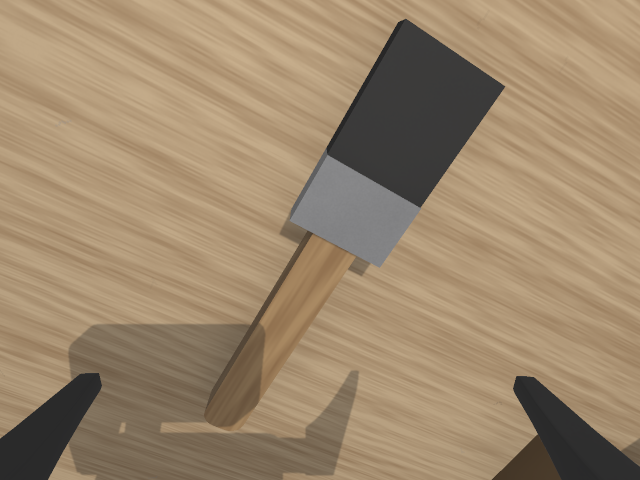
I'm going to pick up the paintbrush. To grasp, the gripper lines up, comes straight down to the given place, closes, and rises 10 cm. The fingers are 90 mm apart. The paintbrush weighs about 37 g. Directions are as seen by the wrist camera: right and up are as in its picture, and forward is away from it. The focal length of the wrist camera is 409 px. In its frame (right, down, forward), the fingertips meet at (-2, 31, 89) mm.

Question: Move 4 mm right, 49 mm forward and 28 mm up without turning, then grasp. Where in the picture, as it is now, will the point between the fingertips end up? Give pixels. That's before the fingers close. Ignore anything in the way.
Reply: (324, 246)

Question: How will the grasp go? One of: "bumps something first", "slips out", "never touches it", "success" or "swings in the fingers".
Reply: never touches it
